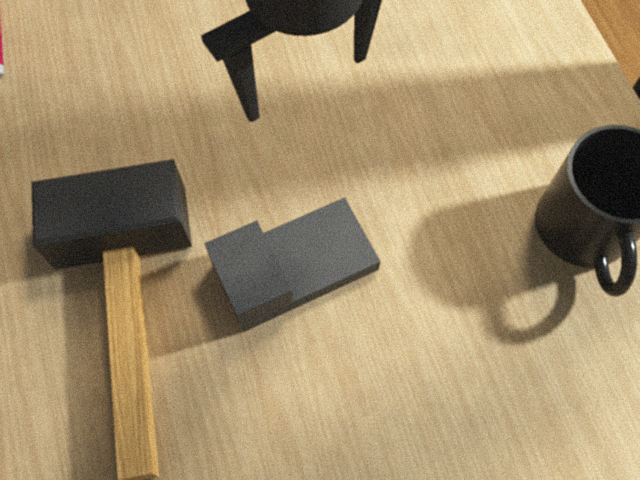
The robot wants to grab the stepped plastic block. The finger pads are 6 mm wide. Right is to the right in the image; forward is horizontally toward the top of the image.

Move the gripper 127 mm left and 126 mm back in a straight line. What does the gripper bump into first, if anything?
Nothing
